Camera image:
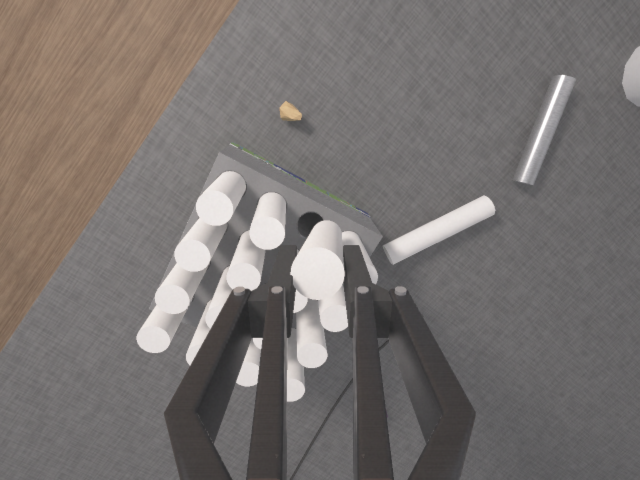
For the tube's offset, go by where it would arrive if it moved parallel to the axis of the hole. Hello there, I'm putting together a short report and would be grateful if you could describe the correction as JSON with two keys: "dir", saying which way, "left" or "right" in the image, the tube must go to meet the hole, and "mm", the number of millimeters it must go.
{"dir": "left", "mm": 11}
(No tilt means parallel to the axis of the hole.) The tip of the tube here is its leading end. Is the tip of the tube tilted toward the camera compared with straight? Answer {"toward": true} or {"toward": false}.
{"toward": false}
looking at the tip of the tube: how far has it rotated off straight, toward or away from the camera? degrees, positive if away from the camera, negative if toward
+13°
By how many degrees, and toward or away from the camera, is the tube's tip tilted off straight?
13 degrees, away from the camera.
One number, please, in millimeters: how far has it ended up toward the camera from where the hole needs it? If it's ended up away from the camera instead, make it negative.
+2 mm
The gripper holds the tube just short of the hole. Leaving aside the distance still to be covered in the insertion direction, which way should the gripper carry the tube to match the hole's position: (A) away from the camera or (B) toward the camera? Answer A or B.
A
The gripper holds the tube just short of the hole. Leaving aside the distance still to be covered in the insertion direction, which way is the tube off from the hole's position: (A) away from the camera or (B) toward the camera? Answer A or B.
B
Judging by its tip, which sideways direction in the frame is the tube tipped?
Right
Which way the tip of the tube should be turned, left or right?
It should be turned to the left.
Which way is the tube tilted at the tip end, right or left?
Right
